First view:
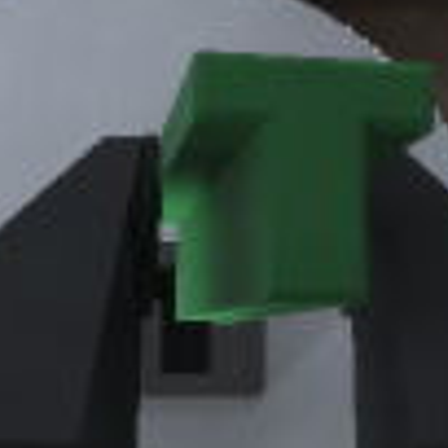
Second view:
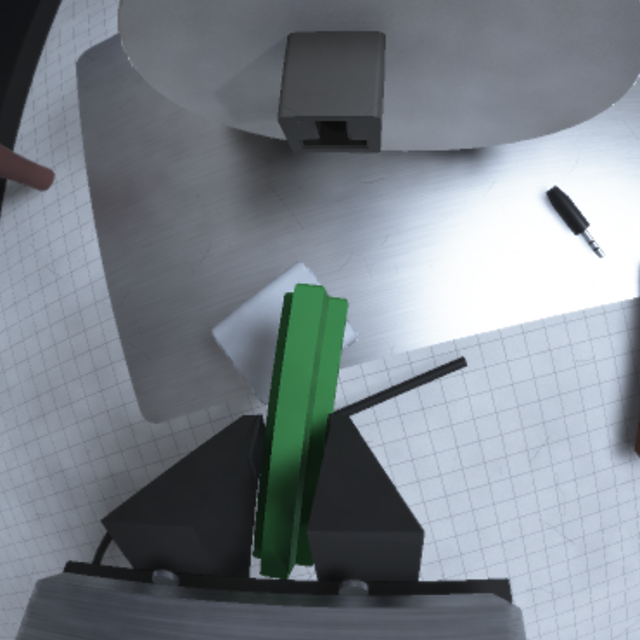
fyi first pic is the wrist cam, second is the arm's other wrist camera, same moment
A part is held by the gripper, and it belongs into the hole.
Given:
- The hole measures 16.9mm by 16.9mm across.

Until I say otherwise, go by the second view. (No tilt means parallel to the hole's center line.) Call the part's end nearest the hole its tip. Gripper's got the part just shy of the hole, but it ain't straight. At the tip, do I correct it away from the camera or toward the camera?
Toward
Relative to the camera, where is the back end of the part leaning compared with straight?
Toward the camera
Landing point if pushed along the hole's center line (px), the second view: (324, 138)
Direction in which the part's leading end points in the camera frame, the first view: [-0.15, 0.12, 0.98]
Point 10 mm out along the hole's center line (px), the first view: (186, 308)
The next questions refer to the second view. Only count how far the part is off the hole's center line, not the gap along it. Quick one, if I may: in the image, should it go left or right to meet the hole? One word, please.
right
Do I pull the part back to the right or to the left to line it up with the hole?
right
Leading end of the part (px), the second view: (314, 291)
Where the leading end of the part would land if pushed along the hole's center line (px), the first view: (202, 309)
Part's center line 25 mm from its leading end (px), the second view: (299, 390)
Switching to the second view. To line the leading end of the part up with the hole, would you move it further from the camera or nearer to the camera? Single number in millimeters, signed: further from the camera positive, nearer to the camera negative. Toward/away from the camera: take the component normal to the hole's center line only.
-1.9
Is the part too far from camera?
Yes
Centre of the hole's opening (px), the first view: (186, 318)
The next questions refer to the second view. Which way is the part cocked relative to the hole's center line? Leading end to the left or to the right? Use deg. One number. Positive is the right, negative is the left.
+6.3
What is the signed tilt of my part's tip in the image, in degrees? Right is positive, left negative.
6.3°
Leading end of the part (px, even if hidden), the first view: (205, 254)
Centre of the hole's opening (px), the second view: (332, 135)
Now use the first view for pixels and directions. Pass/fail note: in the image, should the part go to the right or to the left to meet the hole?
To the left
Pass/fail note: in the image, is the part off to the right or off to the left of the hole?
Off to the right
